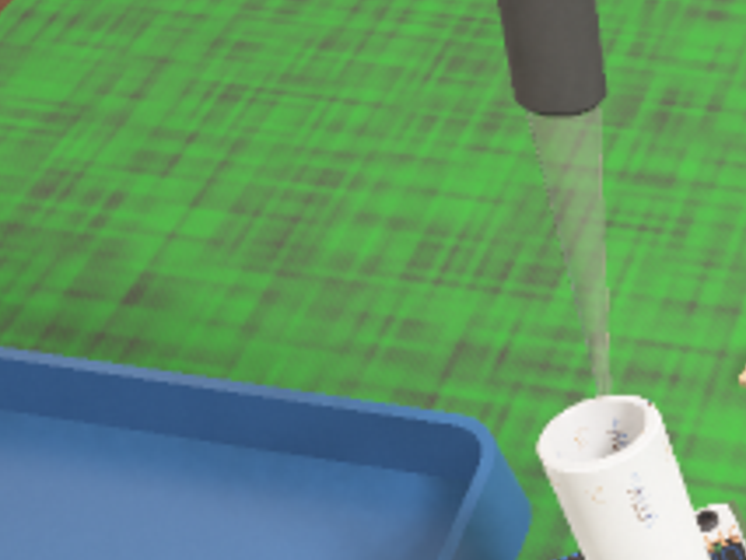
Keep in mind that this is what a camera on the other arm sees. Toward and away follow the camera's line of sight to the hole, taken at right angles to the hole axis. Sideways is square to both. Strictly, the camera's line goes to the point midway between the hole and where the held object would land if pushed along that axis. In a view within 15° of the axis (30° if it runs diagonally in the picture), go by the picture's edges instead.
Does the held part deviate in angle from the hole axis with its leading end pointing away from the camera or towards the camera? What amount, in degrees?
4° away

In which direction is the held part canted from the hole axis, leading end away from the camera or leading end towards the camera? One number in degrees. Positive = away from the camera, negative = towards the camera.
4

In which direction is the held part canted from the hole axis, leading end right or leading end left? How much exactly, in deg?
10° left

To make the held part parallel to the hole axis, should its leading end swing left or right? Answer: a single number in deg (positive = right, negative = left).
10

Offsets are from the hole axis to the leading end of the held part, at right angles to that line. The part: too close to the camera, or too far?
Too far

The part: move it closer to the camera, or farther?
Closer

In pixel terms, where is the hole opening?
(598, 430)

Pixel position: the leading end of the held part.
(604, 394)

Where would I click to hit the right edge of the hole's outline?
(645, 413)

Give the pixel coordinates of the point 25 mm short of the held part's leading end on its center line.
(582, 242)

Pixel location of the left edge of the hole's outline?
(549, 447)

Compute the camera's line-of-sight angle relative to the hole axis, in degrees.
56

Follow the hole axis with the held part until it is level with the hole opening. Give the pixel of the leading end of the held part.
(607, 400)
